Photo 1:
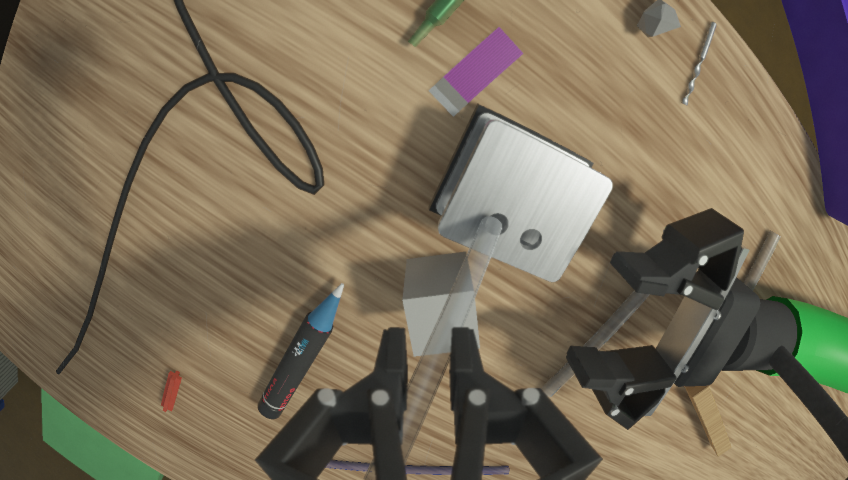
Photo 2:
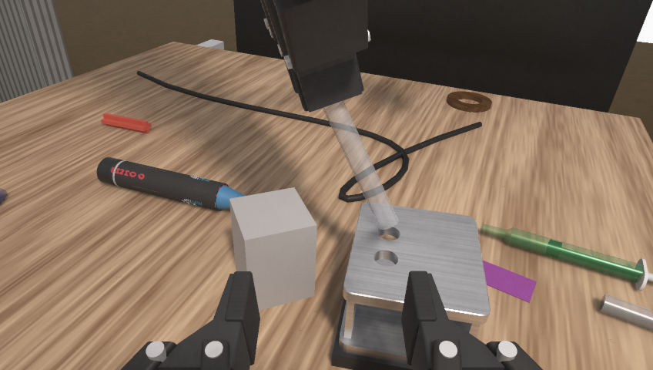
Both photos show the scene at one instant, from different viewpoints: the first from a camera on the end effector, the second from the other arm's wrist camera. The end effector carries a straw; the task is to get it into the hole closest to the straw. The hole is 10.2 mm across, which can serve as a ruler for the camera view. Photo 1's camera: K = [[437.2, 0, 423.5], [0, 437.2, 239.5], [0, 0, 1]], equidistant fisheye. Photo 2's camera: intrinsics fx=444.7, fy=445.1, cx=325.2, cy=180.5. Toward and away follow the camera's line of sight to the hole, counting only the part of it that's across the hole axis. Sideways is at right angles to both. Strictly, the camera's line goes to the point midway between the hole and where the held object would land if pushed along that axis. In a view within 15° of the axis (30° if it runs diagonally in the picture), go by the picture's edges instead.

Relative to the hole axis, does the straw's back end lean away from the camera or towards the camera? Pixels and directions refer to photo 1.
away
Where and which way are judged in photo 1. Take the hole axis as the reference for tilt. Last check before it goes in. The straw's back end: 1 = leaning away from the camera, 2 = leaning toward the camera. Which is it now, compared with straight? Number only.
1
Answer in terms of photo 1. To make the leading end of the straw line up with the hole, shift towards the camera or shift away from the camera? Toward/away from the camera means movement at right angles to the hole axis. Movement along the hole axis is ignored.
away
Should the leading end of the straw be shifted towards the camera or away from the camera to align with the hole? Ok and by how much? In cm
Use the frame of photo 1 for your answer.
0.19 cm away
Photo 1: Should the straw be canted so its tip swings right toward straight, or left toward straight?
Left
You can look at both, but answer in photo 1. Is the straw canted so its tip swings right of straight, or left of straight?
Right
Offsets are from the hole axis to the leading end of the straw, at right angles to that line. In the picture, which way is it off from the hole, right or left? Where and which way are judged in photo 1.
left
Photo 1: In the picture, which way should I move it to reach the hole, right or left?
right
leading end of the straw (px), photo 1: (491, 224)
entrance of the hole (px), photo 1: (497, 224)
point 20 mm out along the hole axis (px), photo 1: (504, 242)
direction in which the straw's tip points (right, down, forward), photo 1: [0.37, -0.68, 0.63]
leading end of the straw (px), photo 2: (388, 224)
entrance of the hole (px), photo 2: (388, 232)
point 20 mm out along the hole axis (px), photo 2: (394, 196)
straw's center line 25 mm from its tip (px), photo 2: (366, 176)
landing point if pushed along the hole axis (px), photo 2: (388, 228)
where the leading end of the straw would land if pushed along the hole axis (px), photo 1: (490, 222)
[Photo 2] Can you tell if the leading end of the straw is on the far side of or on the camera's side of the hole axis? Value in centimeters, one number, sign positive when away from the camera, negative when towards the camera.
0.29
